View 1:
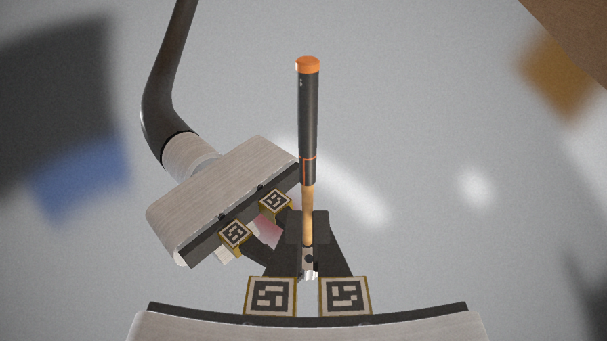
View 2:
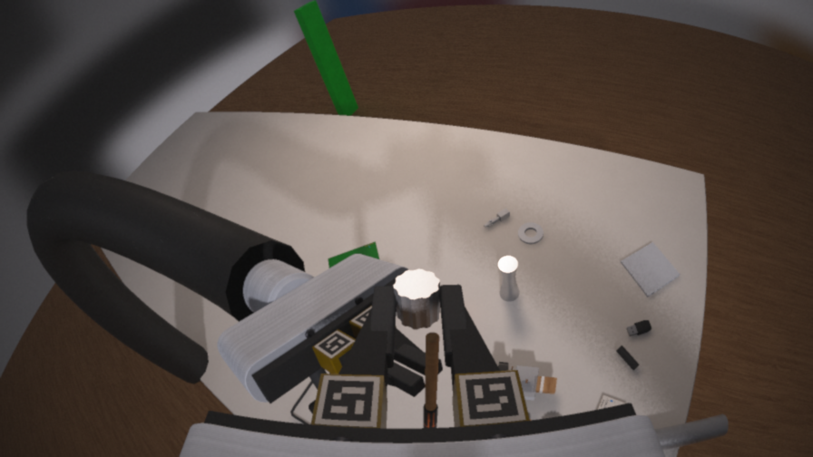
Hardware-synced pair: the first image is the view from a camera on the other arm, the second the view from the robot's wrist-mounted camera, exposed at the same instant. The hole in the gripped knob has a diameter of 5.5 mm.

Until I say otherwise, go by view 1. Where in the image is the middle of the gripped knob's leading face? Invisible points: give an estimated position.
(309, 258)
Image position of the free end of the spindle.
(307, 242)
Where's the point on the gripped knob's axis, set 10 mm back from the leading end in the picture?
(308, 266)
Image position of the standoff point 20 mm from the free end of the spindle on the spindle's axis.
(307, 257)
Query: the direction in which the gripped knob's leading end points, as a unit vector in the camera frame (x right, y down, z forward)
[0.03, -0.72, -0.69]
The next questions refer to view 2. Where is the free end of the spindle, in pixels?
(432, 336)
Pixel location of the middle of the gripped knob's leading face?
(418, 313)
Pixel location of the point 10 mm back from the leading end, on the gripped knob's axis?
(417, 293)
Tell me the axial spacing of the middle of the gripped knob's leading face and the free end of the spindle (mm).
7
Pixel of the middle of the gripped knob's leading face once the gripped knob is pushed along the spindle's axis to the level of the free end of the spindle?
(418, 325)
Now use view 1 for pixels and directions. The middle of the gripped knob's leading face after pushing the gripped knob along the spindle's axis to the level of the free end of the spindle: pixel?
(309, 253)
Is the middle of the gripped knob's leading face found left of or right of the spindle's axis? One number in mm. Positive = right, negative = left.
1
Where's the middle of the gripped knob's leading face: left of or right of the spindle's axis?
right
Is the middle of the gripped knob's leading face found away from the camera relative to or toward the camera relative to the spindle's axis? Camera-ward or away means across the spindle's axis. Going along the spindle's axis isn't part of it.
toward
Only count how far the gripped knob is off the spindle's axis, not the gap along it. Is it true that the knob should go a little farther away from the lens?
Yes
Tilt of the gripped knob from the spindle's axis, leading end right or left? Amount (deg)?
2° right
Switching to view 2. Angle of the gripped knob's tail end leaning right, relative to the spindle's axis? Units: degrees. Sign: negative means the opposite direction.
-2
